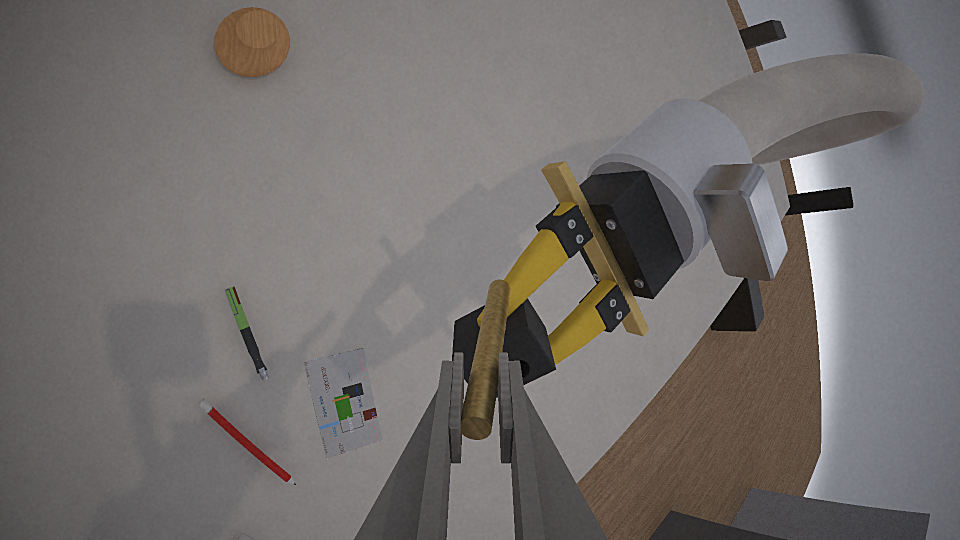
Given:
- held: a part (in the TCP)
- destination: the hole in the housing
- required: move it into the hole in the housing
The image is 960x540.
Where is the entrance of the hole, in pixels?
(517, 370)

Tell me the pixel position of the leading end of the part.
(499, 289)

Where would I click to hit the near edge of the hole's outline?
(516, 360)

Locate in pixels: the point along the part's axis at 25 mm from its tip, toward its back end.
(493, 325)

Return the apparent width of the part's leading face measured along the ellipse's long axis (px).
22

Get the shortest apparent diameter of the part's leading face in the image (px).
19

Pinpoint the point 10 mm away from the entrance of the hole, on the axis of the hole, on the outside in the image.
(519, 385)

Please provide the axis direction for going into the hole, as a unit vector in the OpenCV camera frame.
[-0.01, -0.42, 0.91]

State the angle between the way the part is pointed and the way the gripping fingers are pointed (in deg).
7

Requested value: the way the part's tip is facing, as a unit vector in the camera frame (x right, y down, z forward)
[0.12, -0.43, 0.90]

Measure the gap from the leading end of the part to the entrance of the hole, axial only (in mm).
2

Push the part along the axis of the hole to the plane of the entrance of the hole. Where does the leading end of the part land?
(499, 286)

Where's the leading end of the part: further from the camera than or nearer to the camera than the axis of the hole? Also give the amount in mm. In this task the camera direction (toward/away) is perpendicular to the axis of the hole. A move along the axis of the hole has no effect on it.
39 mm nearer

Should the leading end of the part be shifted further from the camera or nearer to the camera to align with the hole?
further

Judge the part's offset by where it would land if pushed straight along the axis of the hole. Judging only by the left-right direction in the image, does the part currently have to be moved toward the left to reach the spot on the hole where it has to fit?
No

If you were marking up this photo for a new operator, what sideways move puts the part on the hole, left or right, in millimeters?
Right, 3 mm

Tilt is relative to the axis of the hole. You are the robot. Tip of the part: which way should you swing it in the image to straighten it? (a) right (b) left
b

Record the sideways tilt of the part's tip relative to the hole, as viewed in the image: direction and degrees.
Right, 7°
